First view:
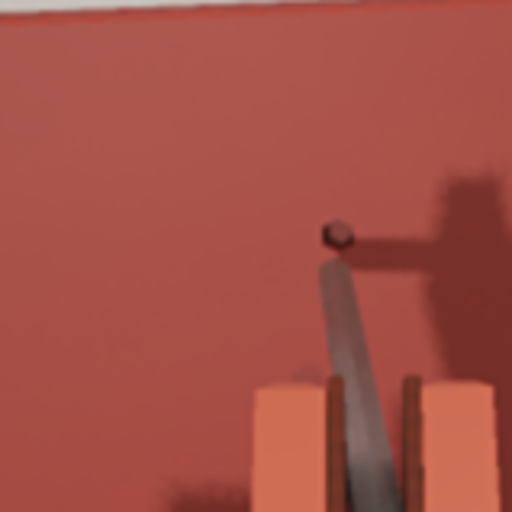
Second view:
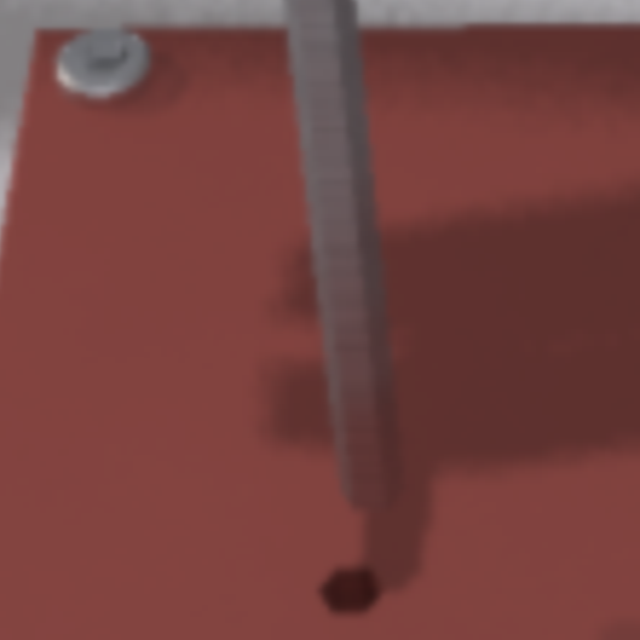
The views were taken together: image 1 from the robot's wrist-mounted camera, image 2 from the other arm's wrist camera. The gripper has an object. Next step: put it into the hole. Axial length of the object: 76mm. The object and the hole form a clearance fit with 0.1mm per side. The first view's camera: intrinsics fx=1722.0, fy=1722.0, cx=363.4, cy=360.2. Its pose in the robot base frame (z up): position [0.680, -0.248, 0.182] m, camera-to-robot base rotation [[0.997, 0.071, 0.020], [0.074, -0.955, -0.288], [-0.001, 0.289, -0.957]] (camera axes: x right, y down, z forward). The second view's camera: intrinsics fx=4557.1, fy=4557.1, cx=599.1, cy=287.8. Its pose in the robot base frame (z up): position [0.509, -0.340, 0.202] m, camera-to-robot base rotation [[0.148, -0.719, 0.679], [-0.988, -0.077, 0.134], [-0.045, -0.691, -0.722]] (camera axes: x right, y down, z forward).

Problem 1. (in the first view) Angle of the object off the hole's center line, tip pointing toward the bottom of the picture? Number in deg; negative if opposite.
0.1
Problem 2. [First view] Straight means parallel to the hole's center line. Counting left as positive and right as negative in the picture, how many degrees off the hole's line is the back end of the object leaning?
-3.5°
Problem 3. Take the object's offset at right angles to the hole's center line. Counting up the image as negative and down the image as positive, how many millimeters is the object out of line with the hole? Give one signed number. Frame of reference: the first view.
+2 mm
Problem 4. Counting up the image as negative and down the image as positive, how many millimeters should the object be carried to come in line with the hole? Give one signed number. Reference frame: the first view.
-2 mm
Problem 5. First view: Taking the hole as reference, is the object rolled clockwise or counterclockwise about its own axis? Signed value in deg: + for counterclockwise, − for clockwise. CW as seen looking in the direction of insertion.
-1.4
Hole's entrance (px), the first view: (337, 236)
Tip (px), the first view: (334, 273)
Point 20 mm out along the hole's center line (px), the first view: (334, 279)
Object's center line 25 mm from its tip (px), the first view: (345, 337)
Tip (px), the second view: (372, 492)
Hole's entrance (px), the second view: (351, 590)
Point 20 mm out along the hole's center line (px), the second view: (321, 363)
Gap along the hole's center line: 9 mm
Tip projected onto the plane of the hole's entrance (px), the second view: (385, 594)
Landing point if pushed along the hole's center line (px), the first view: (335, 254)
